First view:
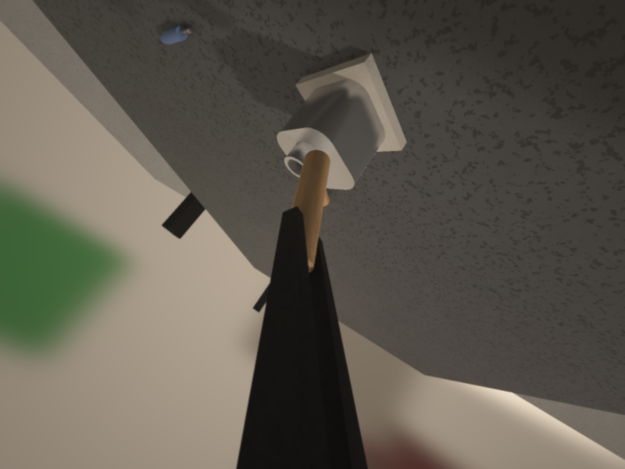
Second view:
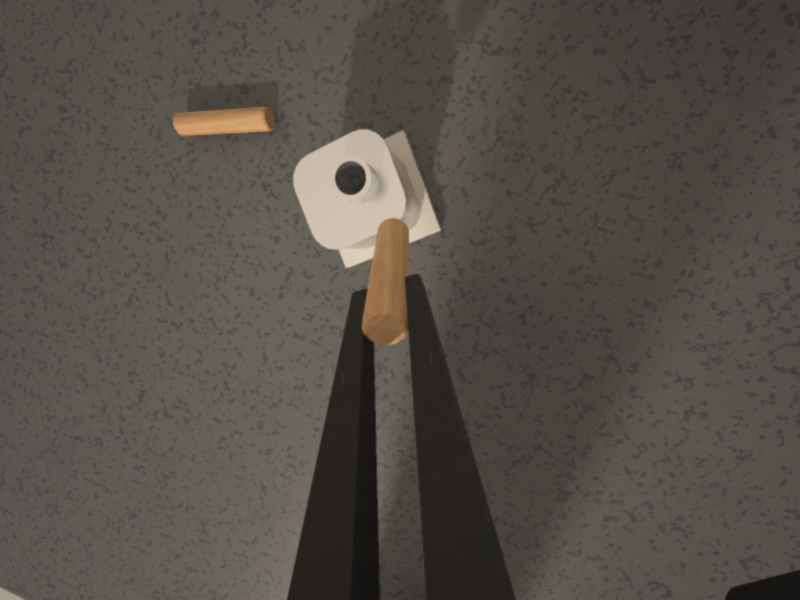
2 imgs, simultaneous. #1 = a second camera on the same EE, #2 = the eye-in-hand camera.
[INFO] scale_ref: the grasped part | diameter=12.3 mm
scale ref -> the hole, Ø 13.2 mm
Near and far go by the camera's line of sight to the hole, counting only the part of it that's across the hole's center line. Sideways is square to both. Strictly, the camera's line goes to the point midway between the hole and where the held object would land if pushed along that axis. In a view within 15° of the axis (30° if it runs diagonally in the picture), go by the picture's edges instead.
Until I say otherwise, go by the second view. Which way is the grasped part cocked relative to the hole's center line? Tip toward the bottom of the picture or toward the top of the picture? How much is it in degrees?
Up, 21°
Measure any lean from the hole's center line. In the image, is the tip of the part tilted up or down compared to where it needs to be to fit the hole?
up
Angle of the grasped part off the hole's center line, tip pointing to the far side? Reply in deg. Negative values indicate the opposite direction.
20
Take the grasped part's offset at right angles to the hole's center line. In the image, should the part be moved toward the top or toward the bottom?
Top
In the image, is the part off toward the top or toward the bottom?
Bottom
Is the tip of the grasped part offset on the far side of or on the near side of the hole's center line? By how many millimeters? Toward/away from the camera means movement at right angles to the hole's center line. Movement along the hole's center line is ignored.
Near side, 25 mm
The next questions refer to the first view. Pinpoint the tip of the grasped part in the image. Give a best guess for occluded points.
(317, 159)
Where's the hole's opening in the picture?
(297, 168)
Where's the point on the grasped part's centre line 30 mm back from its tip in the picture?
(308, 205)
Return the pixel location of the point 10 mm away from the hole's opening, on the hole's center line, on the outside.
(287, 181)
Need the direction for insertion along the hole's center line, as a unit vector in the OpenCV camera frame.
[0.53, -0.79, 0.31]
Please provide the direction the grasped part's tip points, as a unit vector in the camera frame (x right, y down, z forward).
[0.14, -0.78, 0.61]
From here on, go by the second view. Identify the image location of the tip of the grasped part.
(393, 231)
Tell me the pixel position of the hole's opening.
(350, 178)
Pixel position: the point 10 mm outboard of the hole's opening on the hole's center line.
(341, 173)
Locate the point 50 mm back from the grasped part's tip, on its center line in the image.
(387, 307)
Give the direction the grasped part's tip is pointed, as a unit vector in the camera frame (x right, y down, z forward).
[0.02, -0.57, 0.82]
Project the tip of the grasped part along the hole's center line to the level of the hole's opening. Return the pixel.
(395, 232)
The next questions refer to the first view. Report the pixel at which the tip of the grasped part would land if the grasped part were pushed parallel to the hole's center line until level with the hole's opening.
(322, 153)
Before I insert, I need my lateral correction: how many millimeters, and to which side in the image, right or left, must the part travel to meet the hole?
6 mm, left
